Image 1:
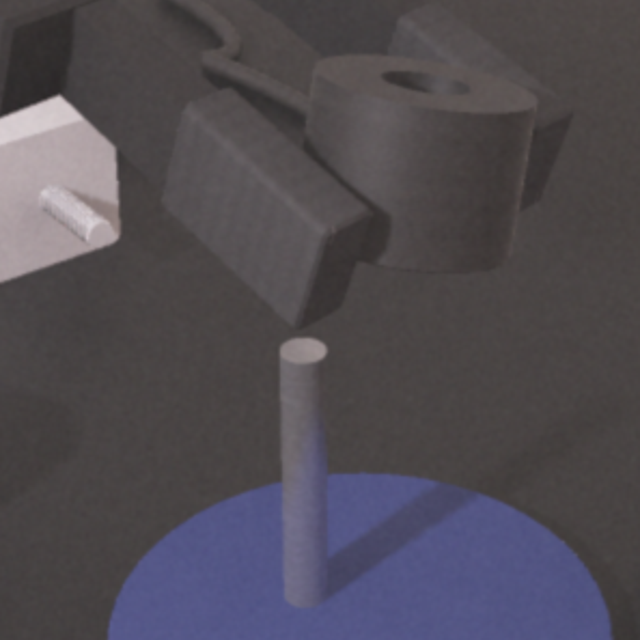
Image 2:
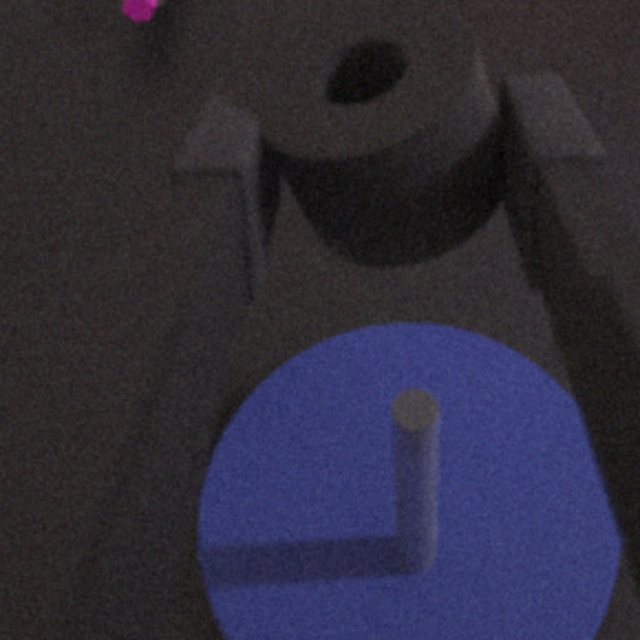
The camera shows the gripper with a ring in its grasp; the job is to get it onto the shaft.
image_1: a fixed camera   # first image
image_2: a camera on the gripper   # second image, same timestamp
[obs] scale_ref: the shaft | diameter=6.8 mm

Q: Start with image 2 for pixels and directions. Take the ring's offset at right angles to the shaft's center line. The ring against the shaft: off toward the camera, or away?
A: away
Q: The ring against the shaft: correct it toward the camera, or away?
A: toward the camera
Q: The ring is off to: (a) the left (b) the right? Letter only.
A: a
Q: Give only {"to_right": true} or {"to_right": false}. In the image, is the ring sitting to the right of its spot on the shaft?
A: {"to_right": false}
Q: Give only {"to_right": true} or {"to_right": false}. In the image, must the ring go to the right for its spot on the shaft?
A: {"to_right": true}
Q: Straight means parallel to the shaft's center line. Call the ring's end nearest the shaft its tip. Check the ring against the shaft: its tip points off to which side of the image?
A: Right
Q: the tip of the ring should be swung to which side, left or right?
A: left
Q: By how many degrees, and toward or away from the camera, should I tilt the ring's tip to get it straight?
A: 3 degrees, toward the camera.
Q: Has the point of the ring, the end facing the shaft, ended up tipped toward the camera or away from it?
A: Away from it
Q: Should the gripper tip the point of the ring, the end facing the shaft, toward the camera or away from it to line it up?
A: Toward the camera
